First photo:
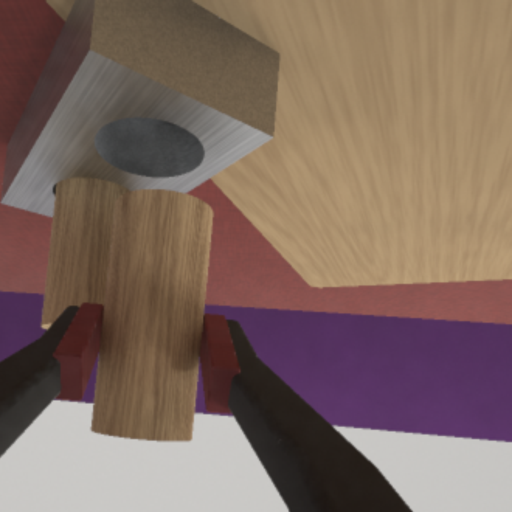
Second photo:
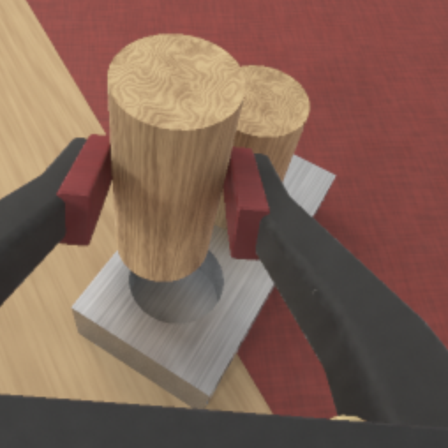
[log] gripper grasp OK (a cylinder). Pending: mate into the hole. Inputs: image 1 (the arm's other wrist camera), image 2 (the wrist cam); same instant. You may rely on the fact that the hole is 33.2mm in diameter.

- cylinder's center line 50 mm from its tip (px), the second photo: (171, 138)
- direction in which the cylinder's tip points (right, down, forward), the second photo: [-0.09, 0.56, 0.82]
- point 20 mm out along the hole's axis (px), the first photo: (143, 215)
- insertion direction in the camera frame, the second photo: [-0.08, 0.55, 0.83]
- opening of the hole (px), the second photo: (176, 278)

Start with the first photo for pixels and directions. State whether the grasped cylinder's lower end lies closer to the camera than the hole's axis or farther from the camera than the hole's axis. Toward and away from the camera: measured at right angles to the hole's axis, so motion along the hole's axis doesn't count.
farther

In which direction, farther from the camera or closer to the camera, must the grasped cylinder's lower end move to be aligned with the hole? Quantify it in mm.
closer, 5.9 mm
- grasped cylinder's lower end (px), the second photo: (162, 239)
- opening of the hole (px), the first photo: (149, 151)
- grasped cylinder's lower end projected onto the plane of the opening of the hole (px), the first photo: (168, 163)
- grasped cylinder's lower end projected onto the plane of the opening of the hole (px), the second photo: (161, 261)
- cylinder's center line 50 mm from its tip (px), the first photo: (148, 369)
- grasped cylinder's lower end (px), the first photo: (164, 211)

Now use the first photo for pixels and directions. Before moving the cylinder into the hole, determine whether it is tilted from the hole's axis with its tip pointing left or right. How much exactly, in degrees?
0°

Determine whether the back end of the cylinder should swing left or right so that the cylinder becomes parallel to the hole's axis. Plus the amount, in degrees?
0°
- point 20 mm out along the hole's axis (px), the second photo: (180, 250)
